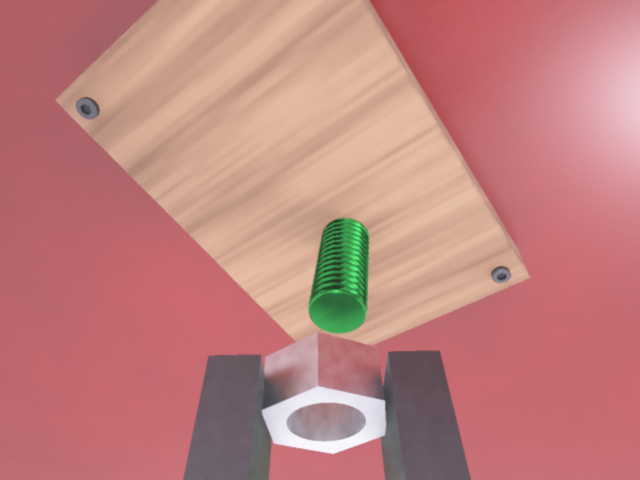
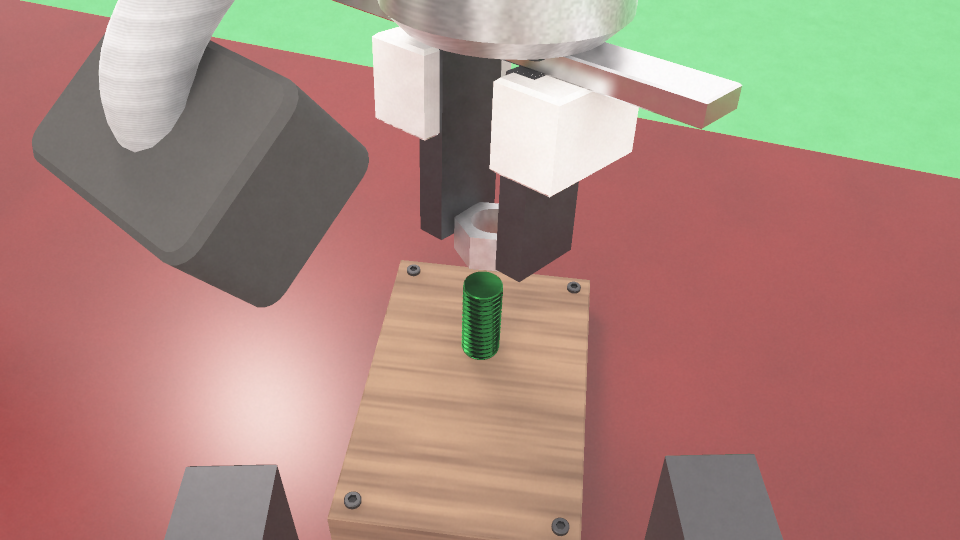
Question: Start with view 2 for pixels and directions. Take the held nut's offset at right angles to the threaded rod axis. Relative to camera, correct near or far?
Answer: Near
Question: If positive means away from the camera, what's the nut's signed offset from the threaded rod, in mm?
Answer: +0.9 mm
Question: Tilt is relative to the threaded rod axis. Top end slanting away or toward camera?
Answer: away
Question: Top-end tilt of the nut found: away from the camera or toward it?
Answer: The top end is tilted 10° away from the camera.
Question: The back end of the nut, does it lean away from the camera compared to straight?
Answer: Yes
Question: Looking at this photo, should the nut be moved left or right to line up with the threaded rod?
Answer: It should be moved left.
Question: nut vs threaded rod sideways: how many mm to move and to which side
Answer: 2.4 mm, left
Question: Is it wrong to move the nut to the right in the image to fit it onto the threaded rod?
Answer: Yes
